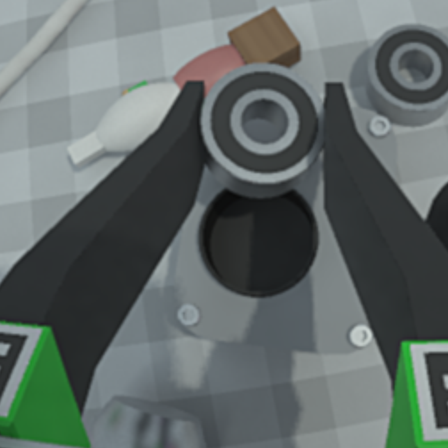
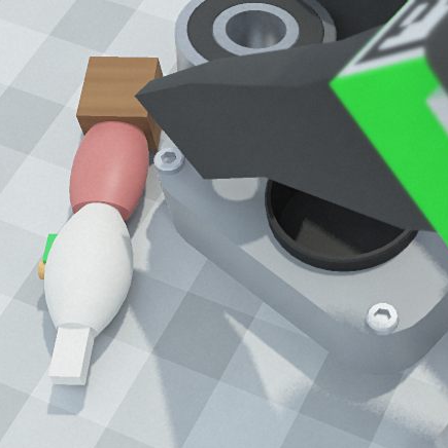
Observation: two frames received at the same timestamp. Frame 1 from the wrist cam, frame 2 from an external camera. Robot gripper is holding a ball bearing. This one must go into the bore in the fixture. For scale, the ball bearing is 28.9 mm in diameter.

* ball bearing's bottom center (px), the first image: (259, 140)
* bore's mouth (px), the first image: (257, 235)
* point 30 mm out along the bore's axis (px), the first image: (245, 211)
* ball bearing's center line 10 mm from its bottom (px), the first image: (263, 126)
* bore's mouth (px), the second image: (345, 192)
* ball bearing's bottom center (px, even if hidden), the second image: (256, 87)
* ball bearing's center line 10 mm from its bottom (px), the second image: (256, 45)
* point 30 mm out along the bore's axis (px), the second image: (337, 92)
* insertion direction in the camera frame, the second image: [0.02, 0.51, 0.86]
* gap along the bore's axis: 16.9 mm
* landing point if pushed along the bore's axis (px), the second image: (265, 142)
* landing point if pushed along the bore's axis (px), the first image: (264, 160)

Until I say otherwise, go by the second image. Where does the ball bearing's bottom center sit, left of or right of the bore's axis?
left

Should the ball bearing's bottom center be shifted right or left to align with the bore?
right

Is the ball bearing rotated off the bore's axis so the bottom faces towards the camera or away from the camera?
towards

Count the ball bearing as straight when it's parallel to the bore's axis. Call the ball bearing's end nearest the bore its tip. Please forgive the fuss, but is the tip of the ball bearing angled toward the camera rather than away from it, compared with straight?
Yes

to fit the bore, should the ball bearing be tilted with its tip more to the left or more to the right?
right

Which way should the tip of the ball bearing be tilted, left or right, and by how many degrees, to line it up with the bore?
Right, 7 degrees

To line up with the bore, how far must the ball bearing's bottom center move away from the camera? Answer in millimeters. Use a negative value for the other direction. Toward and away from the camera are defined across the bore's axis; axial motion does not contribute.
-14.8
